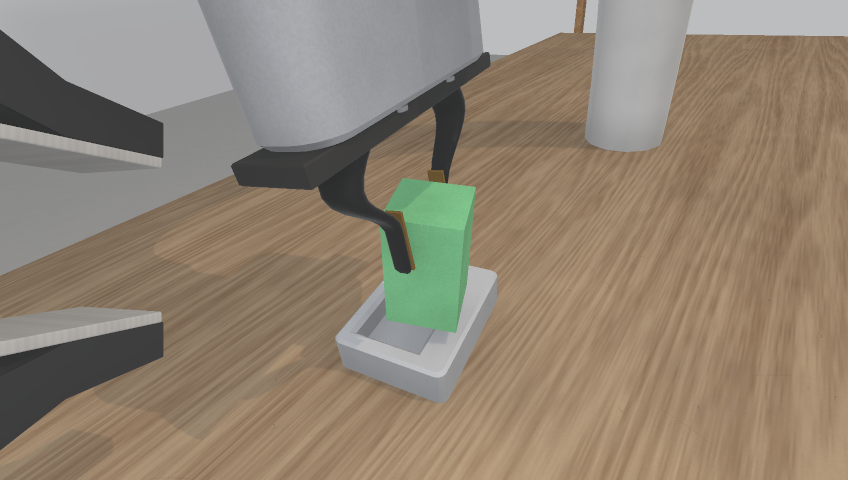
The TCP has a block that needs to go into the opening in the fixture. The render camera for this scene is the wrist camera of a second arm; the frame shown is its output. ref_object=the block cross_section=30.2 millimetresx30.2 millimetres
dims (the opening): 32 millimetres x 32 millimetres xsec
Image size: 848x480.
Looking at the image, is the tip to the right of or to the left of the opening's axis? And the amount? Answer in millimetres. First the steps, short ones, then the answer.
Tip at (428, 301), opening at (402, 315)
Gap along the axis ≈ 9.5 mm
Pushed straight in, it lands at (430, 316)
Its miss has a component of 27.1 px right
Scale that way ≈ 2.15 px/mm
Offset = 27.1 / 2.15 = 12.6 mm
Answer: 12.6 mm right
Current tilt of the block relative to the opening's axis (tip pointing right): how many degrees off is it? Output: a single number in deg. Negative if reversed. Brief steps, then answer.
Tip at (428, 301)
50 mm back along its center line: (430, 208)
If it were straight, that would be at (418, 204)
The difference has a component of 11.5 px right
At about 2.62 px/mm, that's 11.5 / 2.62 = 4.4 mm
Its top leans asin(4.4 / 50) = 5° that way, so its tip points left
Answer: -5
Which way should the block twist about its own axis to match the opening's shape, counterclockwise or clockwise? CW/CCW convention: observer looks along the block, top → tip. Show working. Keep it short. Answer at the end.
Across its tip, its midline runs from (396, 295) to (461, 307)
Matched to the opening, that would run from (399, 290) to (459, 312)
So it's rolled about 13° counterclockwise
Answer: Clockwise
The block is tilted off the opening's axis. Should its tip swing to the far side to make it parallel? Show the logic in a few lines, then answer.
If it were straight, the block would be seen about 47° from end-on
It's seen about 44° from end-on
Its top leans 47 - 44 = 3° to the near side, so its tip points to the far side
Answer: No
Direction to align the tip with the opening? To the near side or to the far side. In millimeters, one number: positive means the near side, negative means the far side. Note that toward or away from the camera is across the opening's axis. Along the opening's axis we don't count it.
-3.2
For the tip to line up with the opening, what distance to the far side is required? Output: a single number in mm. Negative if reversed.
+3.2
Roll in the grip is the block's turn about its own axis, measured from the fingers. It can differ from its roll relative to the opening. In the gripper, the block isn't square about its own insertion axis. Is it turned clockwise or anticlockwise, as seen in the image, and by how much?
anticlockwise, 13°
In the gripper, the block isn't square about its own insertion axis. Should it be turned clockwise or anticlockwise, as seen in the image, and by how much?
clockwise, 13°
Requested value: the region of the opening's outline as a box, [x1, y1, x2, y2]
[355, 286, 447, 350]
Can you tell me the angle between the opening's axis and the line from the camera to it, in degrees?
46
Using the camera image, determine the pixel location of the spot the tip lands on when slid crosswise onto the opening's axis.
(400, 300)
